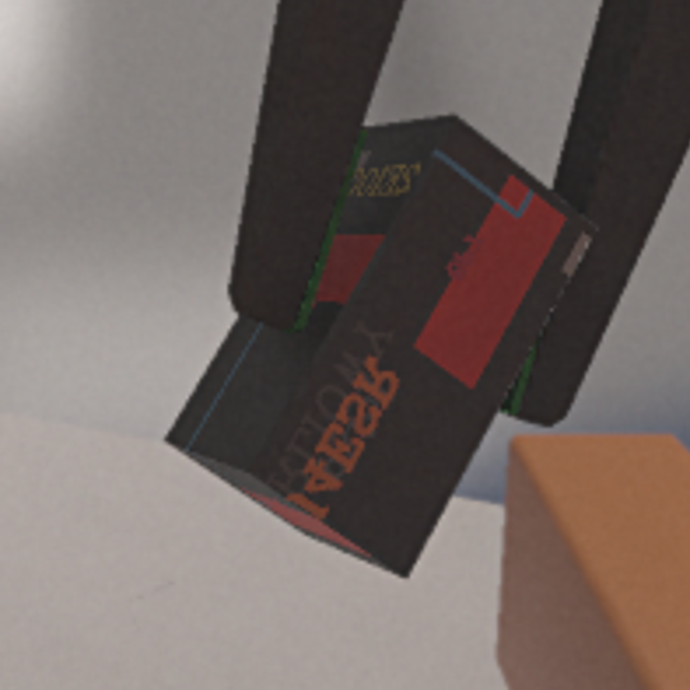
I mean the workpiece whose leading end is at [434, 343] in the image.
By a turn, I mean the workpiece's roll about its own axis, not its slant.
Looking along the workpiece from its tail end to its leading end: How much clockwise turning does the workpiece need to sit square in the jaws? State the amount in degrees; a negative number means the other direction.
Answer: +14
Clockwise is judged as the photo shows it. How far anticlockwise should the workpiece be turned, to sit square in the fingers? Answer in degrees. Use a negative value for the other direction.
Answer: +14
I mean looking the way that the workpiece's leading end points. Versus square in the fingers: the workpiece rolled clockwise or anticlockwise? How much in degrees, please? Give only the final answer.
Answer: 14° anticlockwise
